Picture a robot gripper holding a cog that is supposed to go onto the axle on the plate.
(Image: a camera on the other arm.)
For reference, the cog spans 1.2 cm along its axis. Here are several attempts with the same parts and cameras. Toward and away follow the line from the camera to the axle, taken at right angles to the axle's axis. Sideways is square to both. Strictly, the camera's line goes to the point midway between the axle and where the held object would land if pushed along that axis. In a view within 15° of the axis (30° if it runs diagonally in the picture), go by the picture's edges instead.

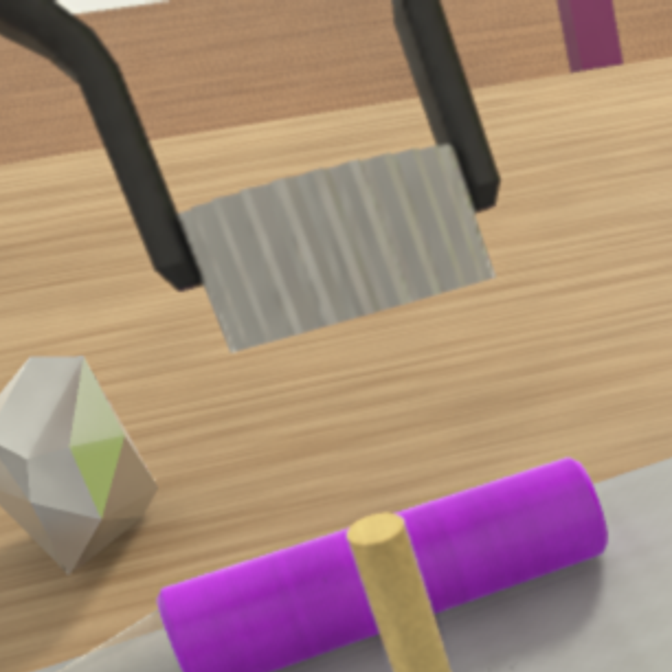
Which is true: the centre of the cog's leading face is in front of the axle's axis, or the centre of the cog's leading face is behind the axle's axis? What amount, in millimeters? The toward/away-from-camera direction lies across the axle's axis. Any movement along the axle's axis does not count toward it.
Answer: Behind, 6 mm
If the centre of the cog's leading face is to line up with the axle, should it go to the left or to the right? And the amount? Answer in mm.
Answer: Left, 5 mm
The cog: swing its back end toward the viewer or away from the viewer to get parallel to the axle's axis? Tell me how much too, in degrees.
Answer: Toward, 21.3°
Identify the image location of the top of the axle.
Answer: [375, 528]
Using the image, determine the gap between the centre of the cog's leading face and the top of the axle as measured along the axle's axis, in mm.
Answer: 18 mm

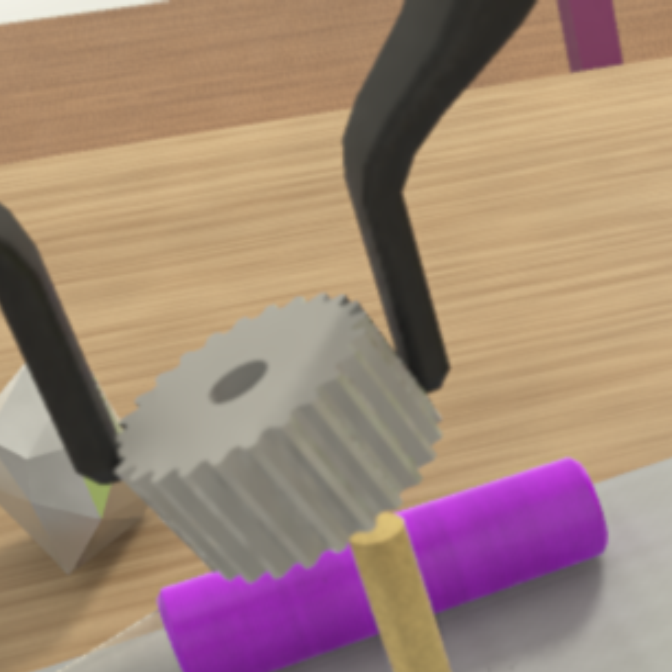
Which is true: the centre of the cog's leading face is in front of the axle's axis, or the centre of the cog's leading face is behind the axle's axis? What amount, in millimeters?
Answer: In front, 1 mm
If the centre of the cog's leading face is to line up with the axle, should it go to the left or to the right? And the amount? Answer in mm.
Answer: Right, 3 mm
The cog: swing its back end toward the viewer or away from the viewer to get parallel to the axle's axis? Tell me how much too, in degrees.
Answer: Away, 1.6°
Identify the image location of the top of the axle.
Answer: [375, 528]
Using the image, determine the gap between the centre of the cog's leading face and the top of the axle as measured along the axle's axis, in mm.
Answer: 6 mm

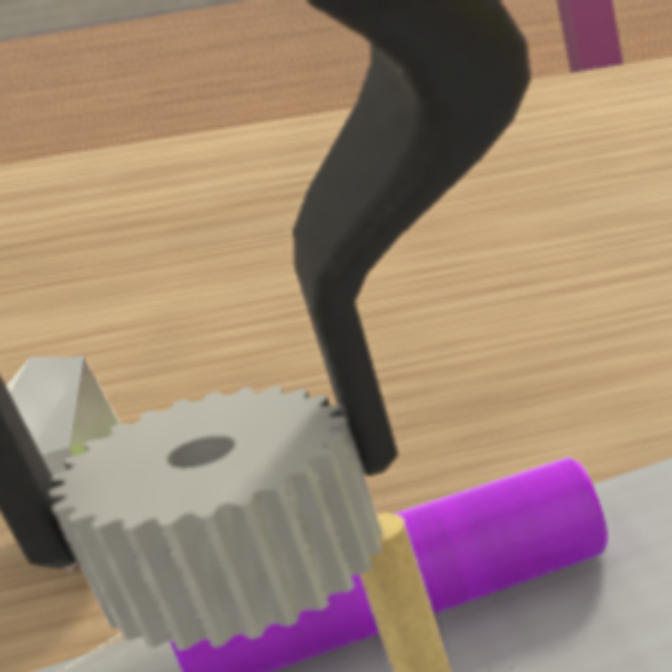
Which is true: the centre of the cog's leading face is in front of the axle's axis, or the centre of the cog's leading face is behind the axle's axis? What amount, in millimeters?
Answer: 0 mm
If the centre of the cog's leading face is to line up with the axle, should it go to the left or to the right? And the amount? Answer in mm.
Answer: Right, 11 mm
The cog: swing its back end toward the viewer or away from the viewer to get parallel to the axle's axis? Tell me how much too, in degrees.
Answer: Toward, 0.4°
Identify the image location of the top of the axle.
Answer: [375, 528]
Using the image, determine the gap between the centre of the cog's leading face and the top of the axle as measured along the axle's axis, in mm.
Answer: 0 mm

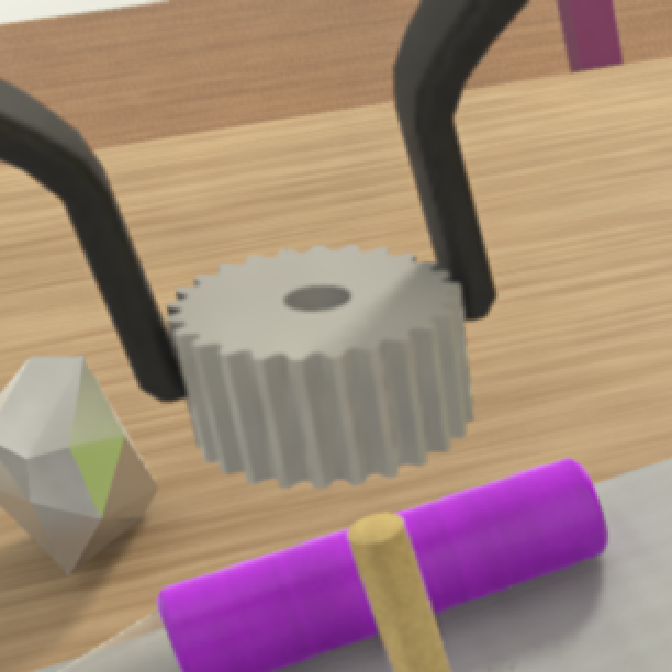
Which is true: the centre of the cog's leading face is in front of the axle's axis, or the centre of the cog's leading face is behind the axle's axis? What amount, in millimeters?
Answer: Behind, 3 mm
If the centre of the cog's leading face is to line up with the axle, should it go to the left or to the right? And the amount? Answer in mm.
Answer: 0 mm
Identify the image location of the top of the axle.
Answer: [375, 528]
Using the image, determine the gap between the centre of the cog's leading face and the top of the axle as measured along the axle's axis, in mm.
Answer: 10 mm

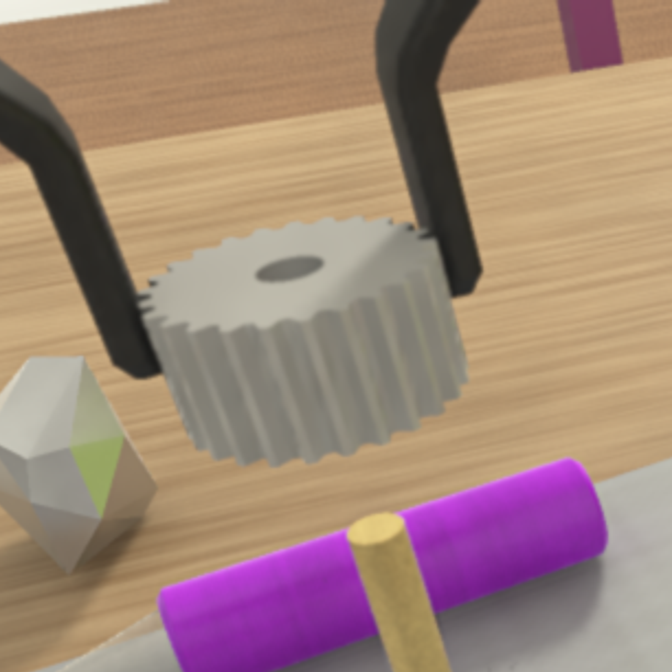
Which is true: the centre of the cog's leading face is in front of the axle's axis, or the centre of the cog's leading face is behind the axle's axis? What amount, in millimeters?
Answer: 0 mm
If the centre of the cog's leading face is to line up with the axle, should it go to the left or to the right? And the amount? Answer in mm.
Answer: 0 mm
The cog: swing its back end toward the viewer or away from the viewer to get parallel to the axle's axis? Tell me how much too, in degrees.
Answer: 0.0°
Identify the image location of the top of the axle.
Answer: [375, 528]
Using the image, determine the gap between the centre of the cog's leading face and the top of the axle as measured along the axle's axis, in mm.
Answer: 14 mm

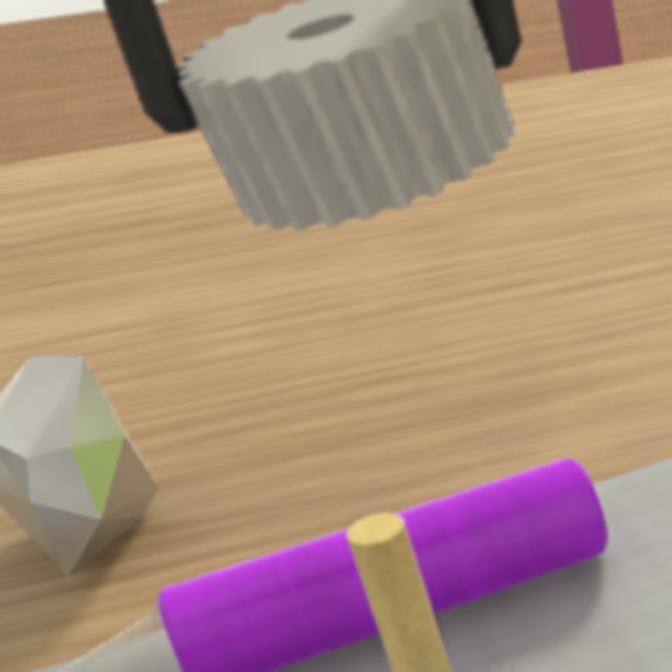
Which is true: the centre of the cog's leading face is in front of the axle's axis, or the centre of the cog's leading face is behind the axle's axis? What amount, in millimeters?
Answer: Behind, 5 mm
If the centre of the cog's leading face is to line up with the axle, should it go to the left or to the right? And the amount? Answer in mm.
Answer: Left, 9 mm
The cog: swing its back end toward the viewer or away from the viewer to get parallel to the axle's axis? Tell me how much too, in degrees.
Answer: Away, 0.6°
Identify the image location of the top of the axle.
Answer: [375, 528]
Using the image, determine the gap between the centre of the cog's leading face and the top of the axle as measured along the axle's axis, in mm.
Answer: 31 mm

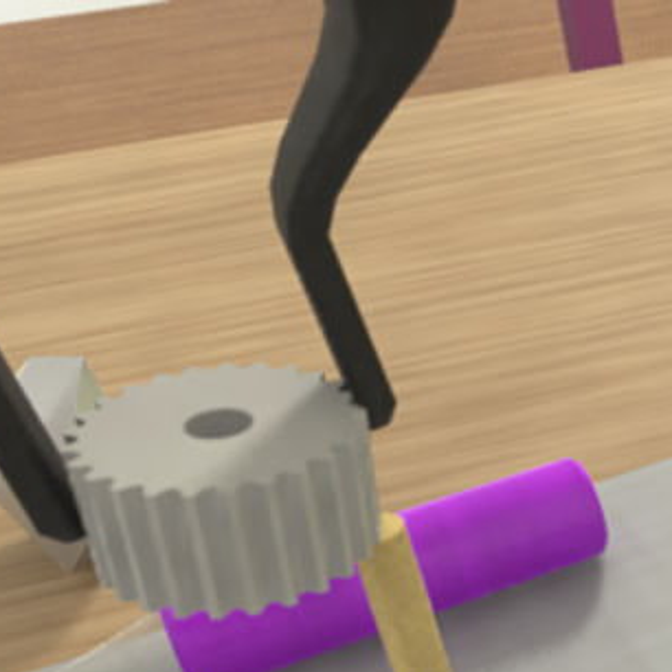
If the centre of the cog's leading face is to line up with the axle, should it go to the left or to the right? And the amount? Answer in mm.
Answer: Right, 11 mm
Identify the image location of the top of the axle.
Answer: [375, 528]
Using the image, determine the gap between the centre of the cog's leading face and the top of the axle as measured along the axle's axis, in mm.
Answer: 2 mm

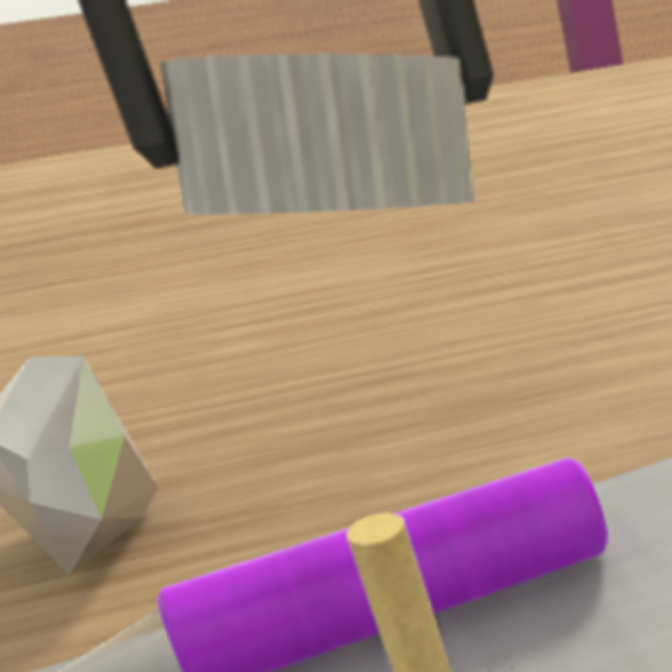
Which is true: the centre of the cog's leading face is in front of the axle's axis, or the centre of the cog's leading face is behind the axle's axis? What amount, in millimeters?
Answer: Behind, 8 mm
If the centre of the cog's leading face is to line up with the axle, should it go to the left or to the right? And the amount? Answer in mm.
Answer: Left, 5 mm
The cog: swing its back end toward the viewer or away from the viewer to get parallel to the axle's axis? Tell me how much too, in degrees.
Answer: Toward, 15.5°
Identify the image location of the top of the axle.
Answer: [375, 528]
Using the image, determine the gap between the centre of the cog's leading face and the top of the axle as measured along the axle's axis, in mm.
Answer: 27 mm
